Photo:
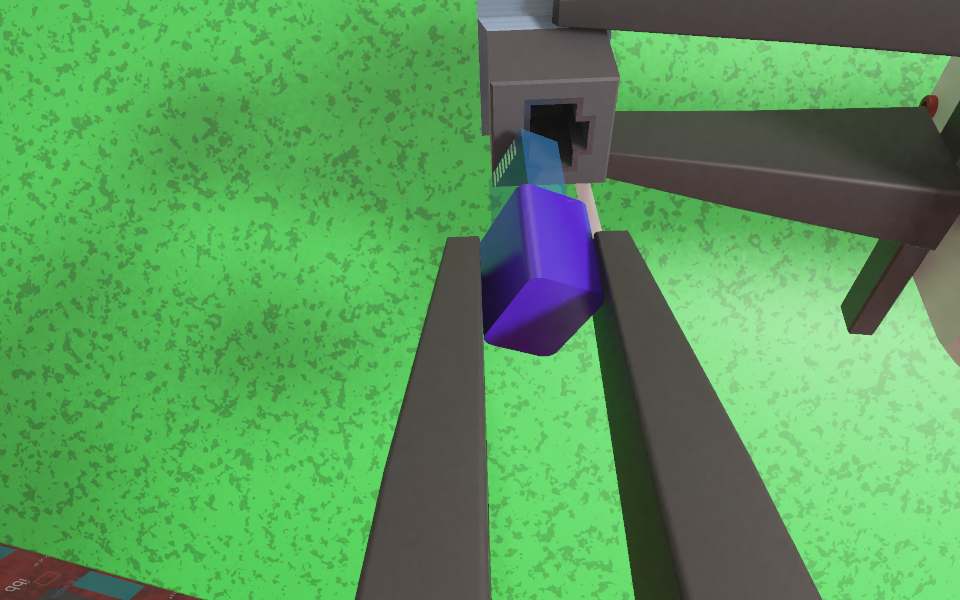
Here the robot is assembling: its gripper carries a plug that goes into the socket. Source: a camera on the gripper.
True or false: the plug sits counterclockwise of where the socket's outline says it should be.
False.
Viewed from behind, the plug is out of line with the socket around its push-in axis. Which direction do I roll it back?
Counterclockwise
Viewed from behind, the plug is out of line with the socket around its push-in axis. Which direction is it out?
Clockwise
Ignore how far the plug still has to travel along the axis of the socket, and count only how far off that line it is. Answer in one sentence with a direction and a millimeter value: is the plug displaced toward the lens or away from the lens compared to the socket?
It is displaced 3 mm away from the lens.
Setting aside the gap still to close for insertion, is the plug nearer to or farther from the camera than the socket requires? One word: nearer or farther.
farther
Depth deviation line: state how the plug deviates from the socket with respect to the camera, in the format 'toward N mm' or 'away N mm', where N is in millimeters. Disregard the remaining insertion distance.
away 3 mm
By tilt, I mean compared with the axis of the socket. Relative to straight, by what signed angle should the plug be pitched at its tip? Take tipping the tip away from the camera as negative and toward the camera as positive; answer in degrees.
-2.7°
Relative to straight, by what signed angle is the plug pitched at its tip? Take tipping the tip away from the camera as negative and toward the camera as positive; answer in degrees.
+2.7°
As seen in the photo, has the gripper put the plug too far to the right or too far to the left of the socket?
It has put it too far to the left.
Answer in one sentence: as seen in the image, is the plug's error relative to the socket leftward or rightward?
Its error is leftward.
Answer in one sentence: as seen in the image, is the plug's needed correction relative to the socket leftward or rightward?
Its needed correction is rightward.
